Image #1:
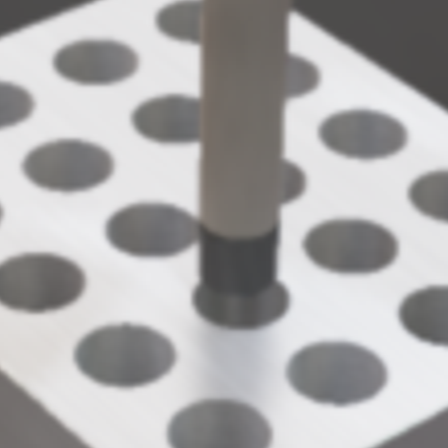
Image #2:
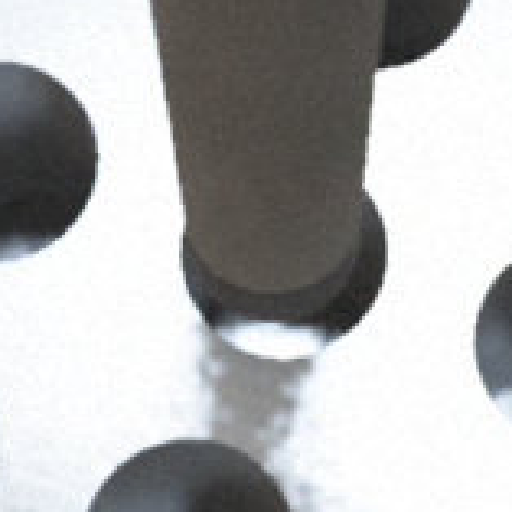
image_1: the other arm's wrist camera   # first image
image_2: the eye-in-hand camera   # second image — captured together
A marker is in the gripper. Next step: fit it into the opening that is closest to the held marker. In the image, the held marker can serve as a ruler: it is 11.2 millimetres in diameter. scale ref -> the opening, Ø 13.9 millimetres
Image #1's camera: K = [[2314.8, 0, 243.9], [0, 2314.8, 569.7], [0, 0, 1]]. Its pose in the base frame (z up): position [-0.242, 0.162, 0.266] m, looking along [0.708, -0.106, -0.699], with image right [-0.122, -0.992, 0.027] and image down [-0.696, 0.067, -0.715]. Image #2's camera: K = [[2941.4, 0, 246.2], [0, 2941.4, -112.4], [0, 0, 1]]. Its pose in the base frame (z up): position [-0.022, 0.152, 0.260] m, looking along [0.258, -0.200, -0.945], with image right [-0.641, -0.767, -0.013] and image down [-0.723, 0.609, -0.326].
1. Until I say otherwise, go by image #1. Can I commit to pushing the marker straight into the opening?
Yes. It's lined up and straight, so push it straight in.
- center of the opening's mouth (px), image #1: (241, 298)
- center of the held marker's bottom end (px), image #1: (237, 277)
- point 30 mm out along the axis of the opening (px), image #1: (247, 112)
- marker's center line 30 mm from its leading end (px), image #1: (243, 88)
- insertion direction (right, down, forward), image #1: [-0.03, 0.72, 0.70]
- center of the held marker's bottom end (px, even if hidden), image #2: (273, 239)
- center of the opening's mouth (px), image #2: (284, 251)
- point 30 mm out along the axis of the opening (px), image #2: (283, 139)
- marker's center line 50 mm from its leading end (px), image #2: (267, 20)
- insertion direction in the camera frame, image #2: [0.01, 0.33, 0.95]
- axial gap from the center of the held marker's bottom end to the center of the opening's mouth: 3 mm
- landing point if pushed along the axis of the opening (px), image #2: (273, 250)
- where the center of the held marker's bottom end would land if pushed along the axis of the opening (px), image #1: (237, 296)
